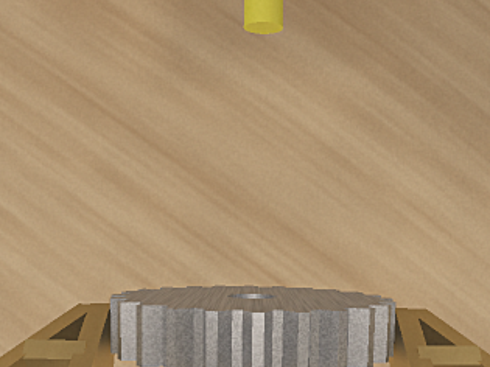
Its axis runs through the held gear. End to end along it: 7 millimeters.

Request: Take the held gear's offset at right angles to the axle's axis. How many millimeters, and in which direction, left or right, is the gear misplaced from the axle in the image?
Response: 0.7 mm, left
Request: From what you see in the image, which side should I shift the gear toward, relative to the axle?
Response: The right
